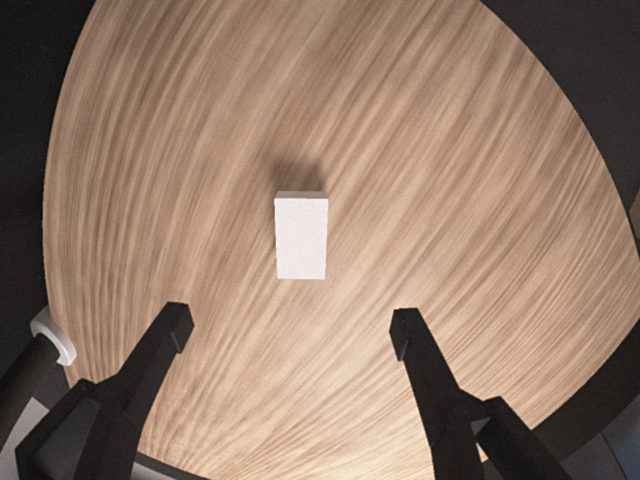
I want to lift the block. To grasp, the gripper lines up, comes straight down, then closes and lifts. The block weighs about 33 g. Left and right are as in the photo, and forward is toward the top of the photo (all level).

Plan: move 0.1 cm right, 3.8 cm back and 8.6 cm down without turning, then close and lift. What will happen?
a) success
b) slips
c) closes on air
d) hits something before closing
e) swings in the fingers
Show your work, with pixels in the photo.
Open fingertips: (244, 281) and (359, 283)
Their height above the table: 0.9 cm
Way in: clear.
Between the pads: nothing. They close 0.4 cm to the side of it.
Answer: c
